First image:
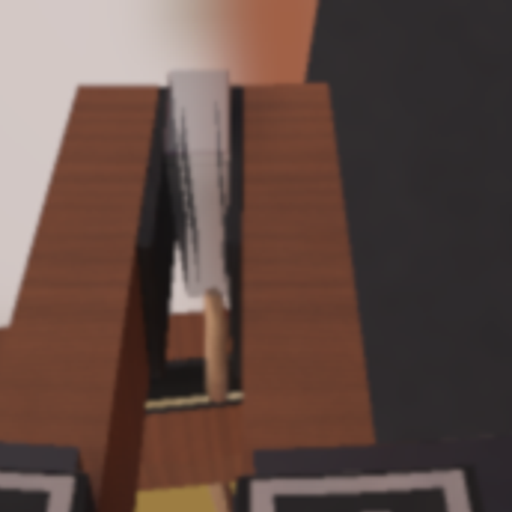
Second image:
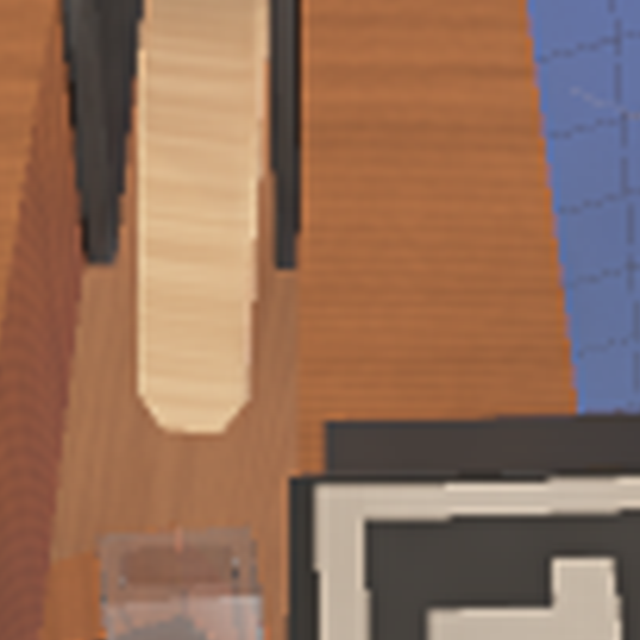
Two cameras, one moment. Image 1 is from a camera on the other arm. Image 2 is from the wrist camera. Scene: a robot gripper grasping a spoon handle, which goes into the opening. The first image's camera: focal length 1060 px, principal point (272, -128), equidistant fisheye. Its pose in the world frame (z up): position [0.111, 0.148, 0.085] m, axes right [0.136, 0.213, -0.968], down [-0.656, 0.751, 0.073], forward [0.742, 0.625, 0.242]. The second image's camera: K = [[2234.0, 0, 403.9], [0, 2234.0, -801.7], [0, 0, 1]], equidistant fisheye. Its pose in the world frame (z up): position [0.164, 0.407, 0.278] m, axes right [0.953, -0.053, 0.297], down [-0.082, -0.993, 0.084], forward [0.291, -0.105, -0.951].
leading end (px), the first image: (216, 300)
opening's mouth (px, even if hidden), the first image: (212, 259)
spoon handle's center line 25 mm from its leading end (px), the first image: (216, 350)
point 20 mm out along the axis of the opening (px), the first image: (218, 314)
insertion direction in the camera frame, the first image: [0.00, -0.75, -0.66]
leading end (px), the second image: (191, 422)
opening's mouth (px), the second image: (177, 565)
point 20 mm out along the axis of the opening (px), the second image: (163, 410)
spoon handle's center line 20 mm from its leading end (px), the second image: (195, 248)
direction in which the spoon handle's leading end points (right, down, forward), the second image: [-0.07, 0.94, 0.34]
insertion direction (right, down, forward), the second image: [-0.01, 0.95, 0.31]
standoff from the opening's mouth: 19 mm
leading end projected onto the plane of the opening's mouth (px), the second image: (202, 565)
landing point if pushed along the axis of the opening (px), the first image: (210, 247)

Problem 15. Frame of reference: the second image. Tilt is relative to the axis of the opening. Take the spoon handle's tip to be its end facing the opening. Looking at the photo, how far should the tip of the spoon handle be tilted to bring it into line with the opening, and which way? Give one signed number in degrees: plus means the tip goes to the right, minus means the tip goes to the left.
3°

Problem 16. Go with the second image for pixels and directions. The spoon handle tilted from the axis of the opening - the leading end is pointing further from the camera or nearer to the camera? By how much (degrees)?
further, 2°

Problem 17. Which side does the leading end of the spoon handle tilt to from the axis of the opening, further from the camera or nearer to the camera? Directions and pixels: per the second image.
further

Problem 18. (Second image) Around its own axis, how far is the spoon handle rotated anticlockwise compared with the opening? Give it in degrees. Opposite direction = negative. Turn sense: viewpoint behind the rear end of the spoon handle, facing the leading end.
-11

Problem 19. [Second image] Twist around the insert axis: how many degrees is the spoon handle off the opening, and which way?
11°, clockwise

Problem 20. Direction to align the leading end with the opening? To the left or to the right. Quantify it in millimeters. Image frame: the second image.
left, 2 mm

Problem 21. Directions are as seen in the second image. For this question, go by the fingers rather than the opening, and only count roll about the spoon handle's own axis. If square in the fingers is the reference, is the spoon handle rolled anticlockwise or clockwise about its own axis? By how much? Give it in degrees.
clockwise, 5°

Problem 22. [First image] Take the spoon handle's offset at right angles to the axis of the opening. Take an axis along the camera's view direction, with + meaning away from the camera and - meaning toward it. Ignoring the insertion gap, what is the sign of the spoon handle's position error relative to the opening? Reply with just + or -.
+

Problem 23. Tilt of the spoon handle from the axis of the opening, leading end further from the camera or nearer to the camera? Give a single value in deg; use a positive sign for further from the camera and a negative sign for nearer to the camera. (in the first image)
-3

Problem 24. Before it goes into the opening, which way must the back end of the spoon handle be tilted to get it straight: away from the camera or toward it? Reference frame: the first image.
The back end must be tilted 3° toward the camera.
